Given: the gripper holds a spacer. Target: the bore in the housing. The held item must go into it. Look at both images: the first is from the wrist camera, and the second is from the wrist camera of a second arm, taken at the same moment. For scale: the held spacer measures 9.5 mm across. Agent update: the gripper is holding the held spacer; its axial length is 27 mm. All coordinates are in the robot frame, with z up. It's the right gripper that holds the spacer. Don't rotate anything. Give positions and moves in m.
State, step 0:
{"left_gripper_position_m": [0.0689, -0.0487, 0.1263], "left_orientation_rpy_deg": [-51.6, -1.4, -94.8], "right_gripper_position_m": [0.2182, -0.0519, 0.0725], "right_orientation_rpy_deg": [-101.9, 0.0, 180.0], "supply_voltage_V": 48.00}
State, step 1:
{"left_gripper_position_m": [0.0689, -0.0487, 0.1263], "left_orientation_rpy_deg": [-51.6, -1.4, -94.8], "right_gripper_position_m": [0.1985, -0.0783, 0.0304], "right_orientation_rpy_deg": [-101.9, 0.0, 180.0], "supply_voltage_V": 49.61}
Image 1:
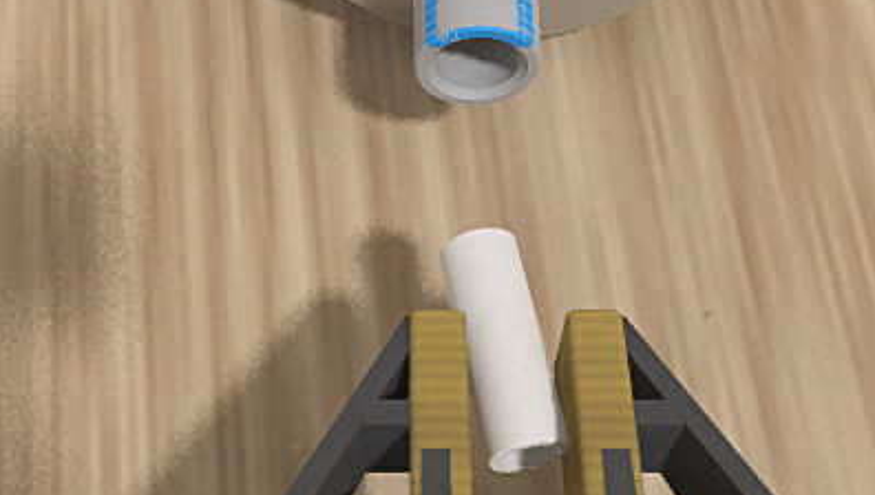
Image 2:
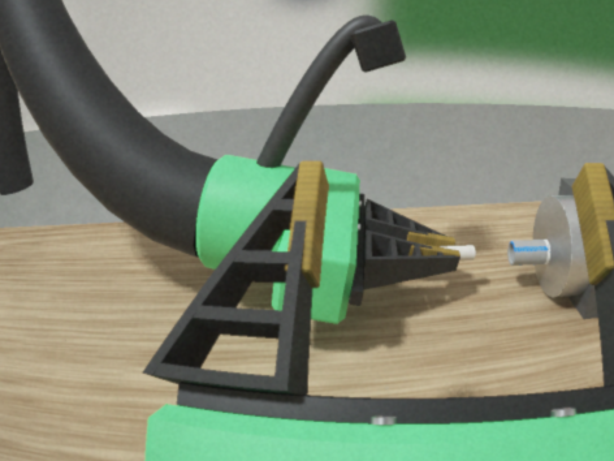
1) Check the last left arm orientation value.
[-51.6, -1.4, -94.8]
